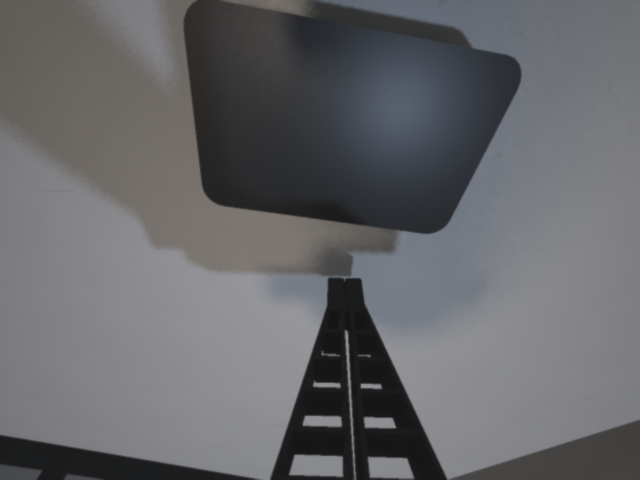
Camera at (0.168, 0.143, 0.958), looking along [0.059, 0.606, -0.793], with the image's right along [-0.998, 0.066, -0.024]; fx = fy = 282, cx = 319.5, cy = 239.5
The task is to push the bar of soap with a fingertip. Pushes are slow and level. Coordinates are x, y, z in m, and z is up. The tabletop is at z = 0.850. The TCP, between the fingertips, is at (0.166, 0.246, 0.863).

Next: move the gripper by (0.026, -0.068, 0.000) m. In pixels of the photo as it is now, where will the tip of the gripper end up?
(265, 153)

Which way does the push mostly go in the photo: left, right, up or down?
up

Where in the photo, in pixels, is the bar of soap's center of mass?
(340, 130)

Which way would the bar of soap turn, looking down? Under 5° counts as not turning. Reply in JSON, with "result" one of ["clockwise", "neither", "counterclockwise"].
{"result": "clockwise"}
